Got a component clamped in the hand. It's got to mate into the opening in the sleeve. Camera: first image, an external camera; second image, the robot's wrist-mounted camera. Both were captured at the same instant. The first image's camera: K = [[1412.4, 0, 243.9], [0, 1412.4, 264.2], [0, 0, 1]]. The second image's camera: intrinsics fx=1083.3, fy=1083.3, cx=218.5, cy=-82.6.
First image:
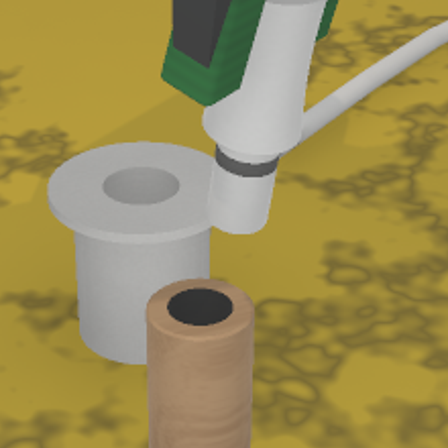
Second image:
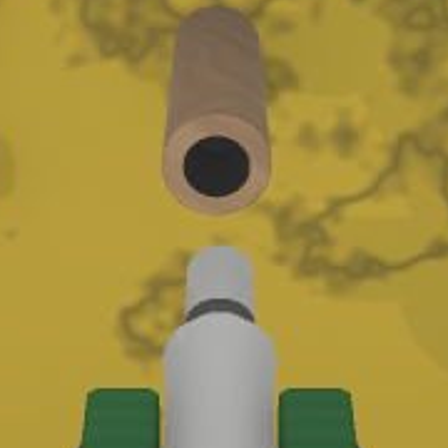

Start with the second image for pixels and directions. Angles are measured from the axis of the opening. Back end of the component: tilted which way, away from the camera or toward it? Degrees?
Away from the camera, 9°
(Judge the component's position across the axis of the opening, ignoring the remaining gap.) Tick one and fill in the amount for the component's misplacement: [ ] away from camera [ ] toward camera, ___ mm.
Away from camera, 6 mm
